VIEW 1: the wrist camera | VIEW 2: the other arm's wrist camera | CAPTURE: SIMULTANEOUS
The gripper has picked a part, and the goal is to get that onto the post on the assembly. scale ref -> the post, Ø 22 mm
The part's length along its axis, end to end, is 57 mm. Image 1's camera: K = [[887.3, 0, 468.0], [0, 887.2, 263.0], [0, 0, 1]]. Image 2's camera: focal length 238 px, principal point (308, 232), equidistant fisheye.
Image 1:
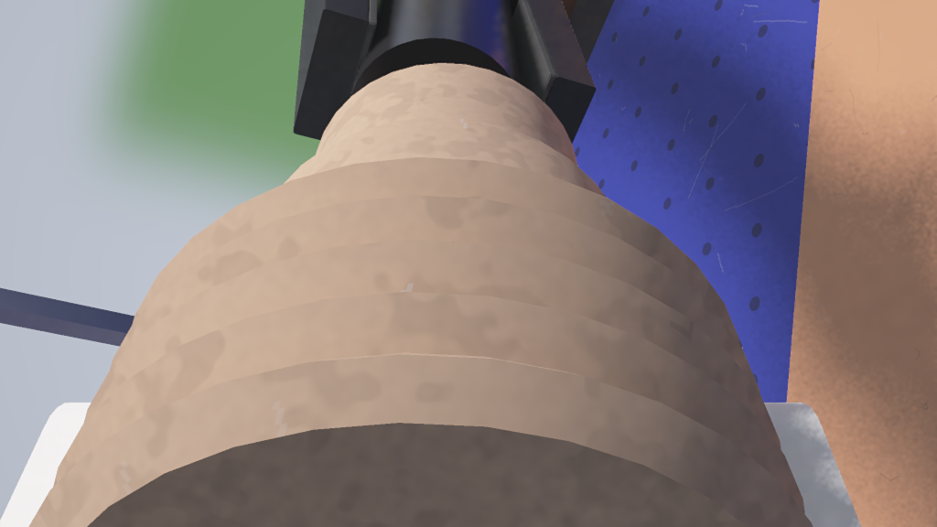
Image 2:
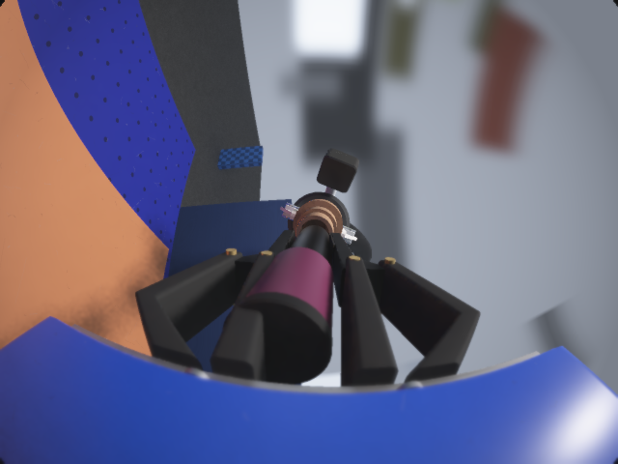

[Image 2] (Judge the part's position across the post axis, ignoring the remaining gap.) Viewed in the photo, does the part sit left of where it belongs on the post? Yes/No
Yes

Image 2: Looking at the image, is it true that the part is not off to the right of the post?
Yes

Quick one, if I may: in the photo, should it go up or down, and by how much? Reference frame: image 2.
Down, 1.3 mm

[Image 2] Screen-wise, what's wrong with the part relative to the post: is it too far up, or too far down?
It's too far up on the screen.

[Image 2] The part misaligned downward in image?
No
